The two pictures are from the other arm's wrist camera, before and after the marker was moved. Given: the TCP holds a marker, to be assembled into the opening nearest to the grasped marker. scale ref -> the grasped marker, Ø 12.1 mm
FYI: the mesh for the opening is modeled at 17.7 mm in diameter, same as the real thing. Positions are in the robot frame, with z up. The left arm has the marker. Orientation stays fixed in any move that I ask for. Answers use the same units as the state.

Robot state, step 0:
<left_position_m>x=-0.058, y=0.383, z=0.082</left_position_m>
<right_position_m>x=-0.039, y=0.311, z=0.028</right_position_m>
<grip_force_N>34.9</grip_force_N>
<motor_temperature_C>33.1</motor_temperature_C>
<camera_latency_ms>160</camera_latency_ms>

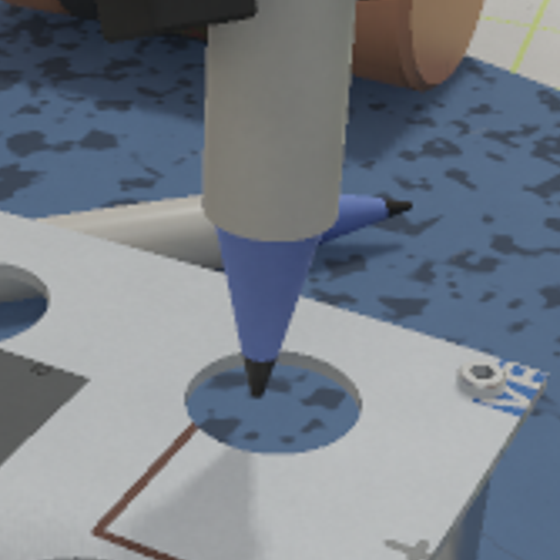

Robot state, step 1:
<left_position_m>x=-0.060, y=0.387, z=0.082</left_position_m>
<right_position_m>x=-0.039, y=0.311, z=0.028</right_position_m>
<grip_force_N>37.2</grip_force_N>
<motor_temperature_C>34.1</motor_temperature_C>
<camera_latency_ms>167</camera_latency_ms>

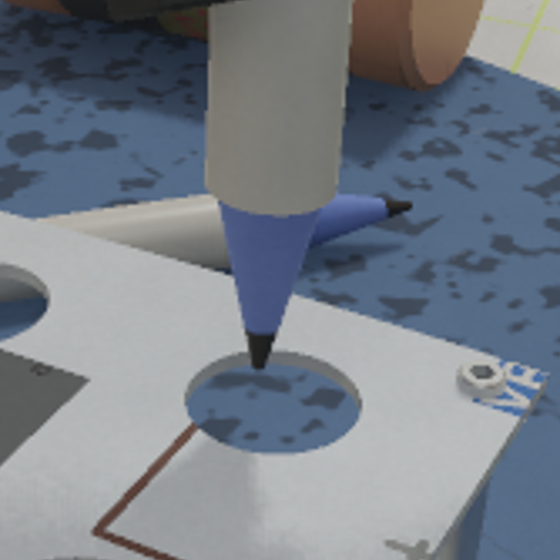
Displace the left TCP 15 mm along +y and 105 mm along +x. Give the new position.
x=0.045, y=0.402, z=0.082
